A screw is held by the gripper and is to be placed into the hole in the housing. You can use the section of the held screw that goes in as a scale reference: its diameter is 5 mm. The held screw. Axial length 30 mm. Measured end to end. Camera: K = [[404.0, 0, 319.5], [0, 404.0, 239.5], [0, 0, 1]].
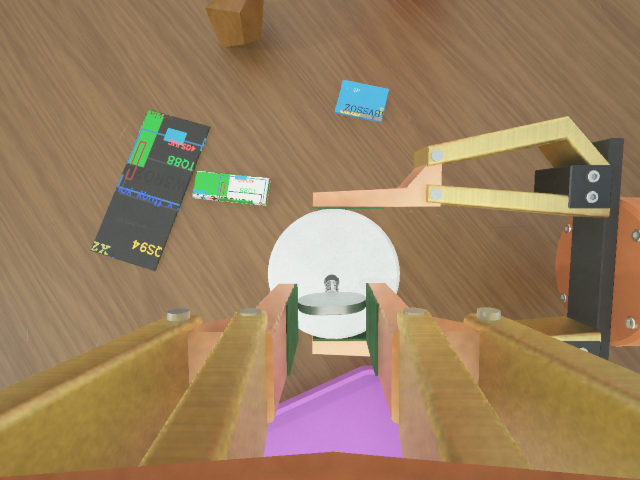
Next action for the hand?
Swing the screw's back end 3° up in the image, pivoting on its leading end. Then slide it straight in.
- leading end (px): (331, 285)
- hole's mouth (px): (331, 282)
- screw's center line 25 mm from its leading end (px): (331, 305)
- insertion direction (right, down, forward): [0.03, -0.09, 1.00]
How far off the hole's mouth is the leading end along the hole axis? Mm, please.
Unclear from nearly end-on: roughly 0 to 17 mm. A look from the side would settle it.
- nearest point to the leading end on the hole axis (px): (331, 286)
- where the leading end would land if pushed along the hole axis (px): (331, 281)
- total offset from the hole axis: 0.1 mm
